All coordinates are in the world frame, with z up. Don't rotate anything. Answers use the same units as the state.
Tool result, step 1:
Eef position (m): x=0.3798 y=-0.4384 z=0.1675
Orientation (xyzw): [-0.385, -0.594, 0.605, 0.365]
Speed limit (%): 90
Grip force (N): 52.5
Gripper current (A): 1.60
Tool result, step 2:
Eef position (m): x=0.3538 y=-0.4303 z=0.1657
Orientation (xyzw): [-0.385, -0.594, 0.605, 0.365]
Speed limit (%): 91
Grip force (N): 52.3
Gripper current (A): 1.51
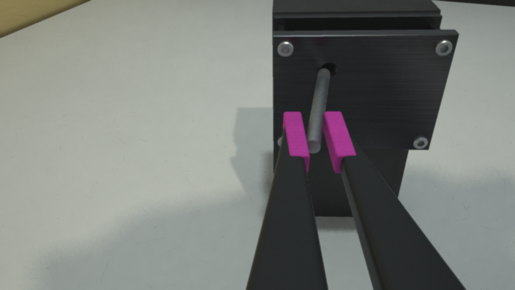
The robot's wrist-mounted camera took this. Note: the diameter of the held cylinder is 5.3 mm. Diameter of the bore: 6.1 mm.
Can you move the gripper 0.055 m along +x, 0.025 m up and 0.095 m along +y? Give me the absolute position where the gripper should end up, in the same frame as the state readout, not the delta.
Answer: x=0.4088 y=-0.3353 z=0.1907
